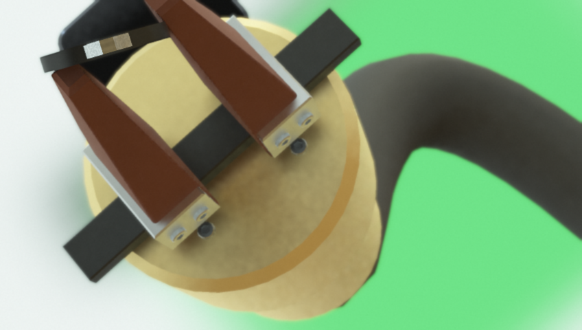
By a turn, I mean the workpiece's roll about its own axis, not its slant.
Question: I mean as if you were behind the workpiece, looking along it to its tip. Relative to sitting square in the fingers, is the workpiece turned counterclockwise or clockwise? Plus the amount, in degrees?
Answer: 25° counterclockwise

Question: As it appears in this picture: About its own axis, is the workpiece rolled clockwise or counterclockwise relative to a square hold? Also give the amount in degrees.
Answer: 25° clockwise

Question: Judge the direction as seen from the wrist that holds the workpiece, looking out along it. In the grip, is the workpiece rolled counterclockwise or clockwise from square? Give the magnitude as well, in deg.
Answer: 25° counterclockwise

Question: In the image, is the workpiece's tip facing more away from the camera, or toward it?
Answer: toward
